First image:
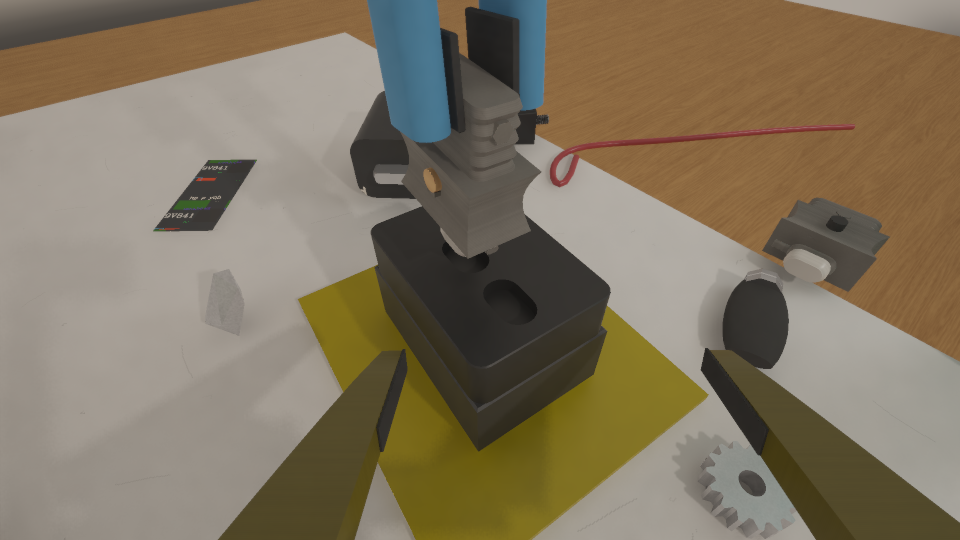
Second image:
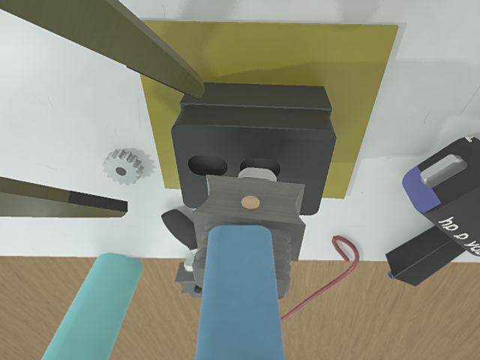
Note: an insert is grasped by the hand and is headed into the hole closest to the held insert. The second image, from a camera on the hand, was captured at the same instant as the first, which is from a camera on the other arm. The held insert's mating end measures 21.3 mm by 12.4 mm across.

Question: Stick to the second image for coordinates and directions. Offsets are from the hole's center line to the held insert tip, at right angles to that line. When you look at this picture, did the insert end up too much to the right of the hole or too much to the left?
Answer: left
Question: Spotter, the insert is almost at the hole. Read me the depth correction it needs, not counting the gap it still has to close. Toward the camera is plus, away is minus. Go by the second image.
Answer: -1.9 mm
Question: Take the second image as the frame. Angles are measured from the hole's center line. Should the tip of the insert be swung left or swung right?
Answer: It should be swung left.
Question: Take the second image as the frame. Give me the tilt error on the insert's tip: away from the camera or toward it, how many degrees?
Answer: Toward the camera, 2°
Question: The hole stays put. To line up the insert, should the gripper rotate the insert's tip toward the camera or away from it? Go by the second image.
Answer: Rotate the tip 2° away from the camera.
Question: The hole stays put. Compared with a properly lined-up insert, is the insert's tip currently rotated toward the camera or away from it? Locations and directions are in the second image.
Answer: The tip is rotated 2° toward the camera.
